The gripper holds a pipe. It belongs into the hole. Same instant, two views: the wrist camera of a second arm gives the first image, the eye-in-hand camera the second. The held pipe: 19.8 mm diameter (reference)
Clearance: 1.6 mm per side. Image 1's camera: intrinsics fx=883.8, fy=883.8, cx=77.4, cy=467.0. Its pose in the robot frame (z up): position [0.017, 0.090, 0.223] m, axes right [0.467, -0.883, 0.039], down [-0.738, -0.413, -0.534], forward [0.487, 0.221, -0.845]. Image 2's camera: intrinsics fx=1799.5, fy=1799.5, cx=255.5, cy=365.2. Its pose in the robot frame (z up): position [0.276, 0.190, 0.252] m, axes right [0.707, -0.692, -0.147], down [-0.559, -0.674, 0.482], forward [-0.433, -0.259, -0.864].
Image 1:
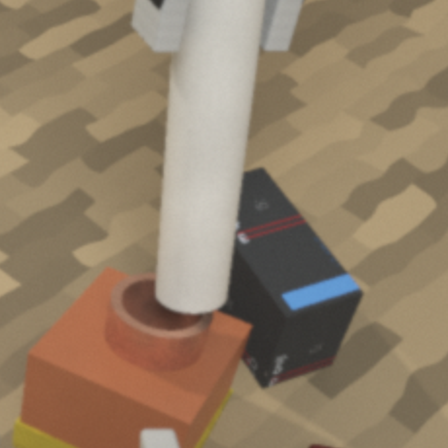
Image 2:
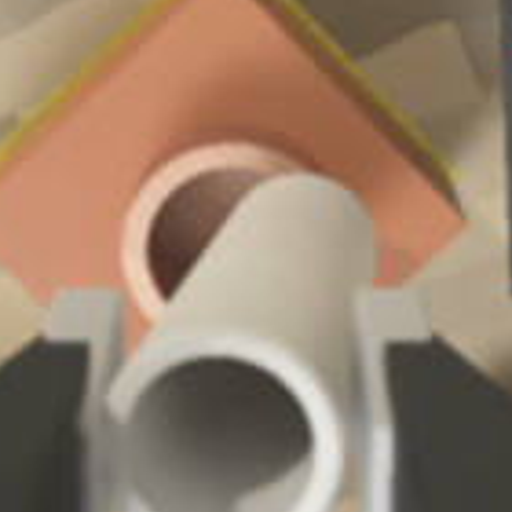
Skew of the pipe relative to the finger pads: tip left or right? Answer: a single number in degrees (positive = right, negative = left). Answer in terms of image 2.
5
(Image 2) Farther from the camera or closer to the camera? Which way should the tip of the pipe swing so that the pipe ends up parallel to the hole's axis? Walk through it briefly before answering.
Tip at [300, 249]
50 mm back along its center line: [267, 331]
If it were straight, that would be at [312, 393]
The difference has a component of 60.0 px closer to the camera
At about 9.05 px/mm, that's 60.0 / 9.05 = 6.6 mm
Its back end leans asin(6.6 / 50) = 8° that way, so its tip points farther from the camera
Answer: closer
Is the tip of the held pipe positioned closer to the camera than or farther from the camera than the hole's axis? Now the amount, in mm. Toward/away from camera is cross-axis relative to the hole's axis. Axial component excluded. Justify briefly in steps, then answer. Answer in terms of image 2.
Image 2: tip at [300, 249], hole at [233, 252]
Image 1: tip at [190, 294], hole at [162, 304]
Let g be the gap along the axis, d the offset away from image 2's camera, and s the offset to the right in image 2
s ≈ 8.8 mm
In image 2 it looks -0.7 mm out along the axis: 0.3 g + 0.95 d - 0.06 s = -0.7
In image 1 it looks 4.5 mm out along the axis: 0.82 g - 0.49 d + 0.31 s = 4.5
Solving: g = 1.7 mm, d = -0.7 mm
Answer: closer, 0.7 mm
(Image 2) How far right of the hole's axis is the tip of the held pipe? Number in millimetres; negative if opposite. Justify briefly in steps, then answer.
Tip at [300, 249], hole at [233, 252]
Gap along the axis ≈ 1.7 mm
Pushed straight in, it lands at [300, 245]
Its miss has a component of 67.5 px right
Scale that way ≈ 7.65 px/mm
Offset = 67.5 / 7.65 = 8.8 mm
Answer: 8.8
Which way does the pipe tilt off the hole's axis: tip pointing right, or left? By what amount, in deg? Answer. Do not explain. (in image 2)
right, 5 degrees
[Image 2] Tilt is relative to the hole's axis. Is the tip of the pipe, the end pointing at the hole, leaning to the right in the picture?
Yes
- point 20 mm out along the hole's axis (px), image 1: [177, 242]
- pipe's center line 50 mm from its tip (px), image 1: [209, 112]
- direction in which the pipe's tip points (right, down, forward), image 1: [0.00, 0.74, 0.67]
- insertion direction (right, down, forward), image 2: [0.00, -0.36, 0.93]
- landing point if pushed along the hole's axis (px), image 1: [189, 299]
